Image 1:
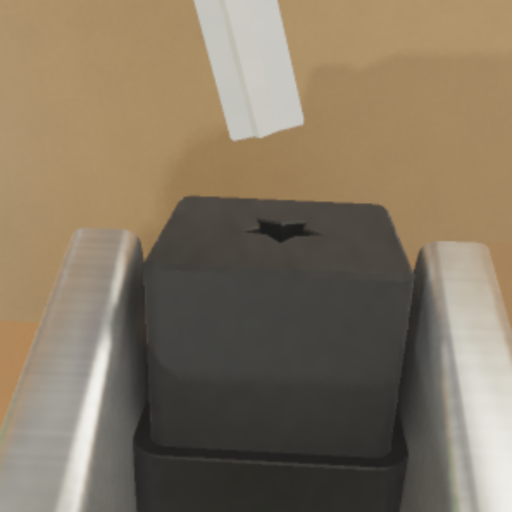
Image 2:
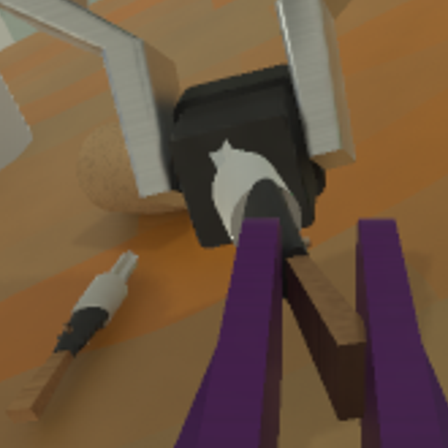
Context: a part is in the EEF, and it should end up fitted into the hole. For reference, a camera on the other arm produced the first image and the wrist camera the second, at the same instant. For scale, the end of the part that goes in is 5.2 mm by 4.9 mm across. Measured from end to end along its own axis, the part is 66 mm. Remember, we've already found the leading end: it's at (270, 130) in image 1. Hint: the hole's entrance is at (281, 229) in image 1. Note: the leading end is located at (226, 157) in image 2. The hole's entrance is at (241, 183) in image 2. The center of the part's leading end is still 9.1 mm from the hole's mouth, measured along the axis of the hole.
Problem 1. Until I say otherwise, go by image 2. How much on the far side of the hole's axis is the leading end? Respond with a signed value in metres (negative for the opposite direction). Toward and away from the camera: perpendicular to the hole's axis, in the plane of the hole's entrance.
-0.0074

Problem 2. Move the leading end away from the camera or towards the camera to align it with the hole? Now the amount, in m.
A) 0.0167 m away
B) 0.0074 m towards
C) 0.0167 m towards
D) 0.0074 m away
D

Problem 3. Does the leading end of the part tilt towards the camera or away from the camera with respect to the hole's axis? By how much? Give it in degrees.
away, 7°

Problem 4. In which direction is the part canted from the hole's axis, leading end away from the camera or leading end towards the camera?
away

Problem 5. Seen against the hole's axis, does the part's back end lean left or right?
right

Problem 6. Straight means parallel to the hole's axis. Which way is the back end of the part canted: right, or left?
It's canted right.

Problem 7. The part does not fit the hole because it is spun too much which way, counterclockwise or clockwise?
clockwise

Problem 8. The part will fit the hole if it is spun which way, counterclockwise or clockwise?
counterclockwise
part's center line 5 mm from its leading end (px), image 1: (251, 51)
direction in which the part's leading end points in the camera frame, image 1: [0.25, 0.88, 0.41]
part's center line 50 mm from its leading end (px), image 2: (313, 305)
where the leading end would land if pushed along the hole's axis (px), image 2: (233, 136)
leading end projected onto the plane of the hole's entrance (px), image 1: (265, 260)
